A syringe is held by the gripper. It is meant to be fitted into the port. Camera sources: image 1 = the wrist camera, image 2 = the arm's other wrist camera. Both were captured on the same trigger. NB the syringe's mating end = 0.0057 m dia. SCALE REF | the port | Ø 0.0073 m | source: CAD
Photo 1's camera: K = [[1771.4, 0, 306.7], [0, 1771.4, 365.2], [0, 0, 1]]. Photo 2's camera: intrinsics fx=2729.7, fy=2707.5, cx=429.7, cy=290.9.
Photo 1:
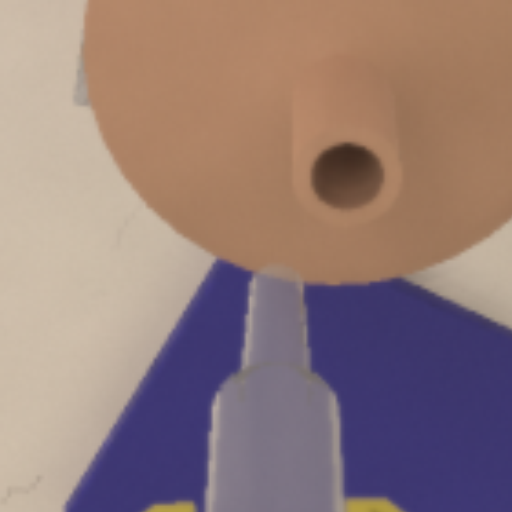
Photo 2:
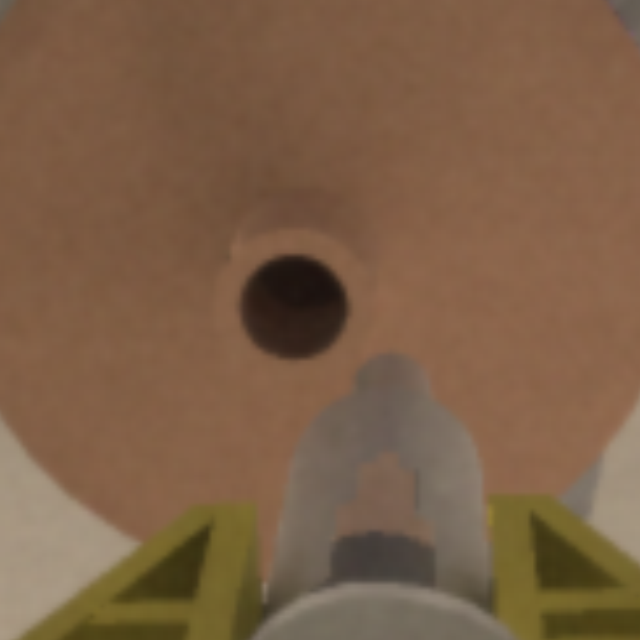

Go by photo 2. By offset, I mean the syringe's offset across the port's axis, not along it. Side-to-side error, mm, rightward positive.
6.8 mm
